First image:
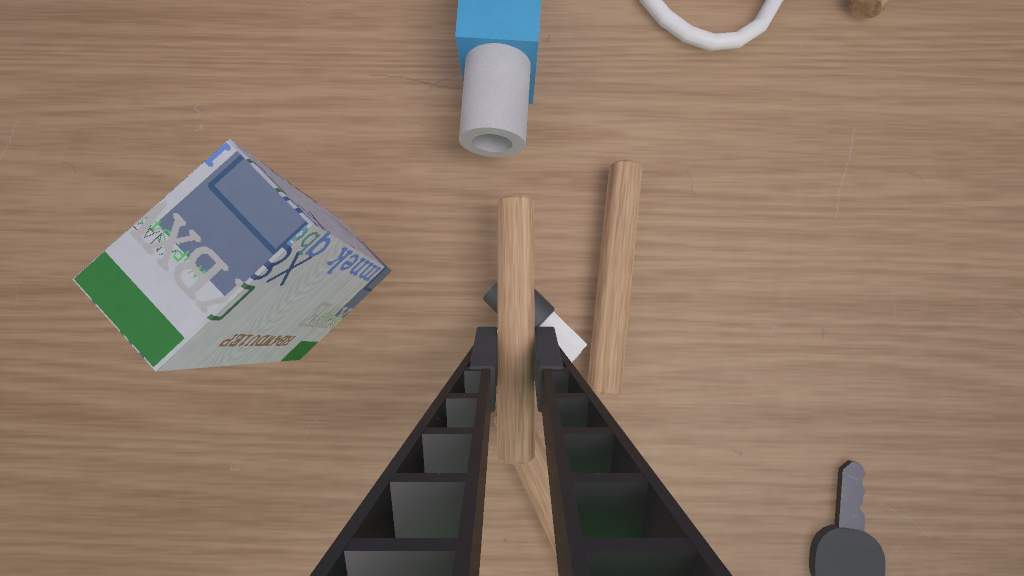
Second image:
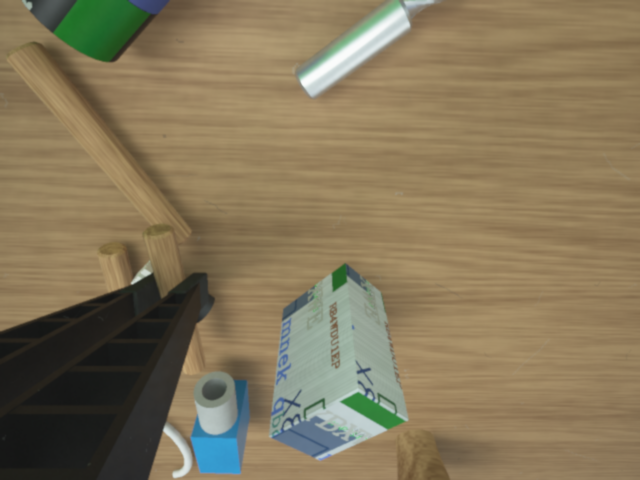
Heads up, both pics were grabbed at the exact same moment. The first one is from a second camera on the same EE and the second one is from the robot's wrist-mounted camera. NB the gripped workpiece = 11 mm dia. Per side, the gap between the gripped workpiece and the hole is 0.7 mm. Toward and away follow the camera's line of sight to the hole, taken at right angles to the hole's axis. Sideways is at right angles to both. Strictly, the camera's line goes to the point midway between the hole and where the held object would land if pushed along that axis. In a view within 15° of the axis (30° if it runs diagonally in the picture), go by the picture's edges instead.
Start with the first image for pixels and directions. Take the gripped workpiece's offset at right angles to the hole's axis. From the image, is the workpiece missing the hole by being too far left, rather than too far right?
No

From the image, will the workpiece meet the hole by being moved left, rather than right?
Yes

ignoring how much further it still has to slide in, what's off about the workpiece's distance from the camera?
it's too far

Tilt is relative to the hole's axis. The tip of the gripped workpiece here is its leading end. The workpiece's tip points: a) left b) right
a

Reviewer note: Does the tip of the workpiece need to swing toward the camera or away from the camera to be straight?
The tip needs to swing 3° away from the camera.
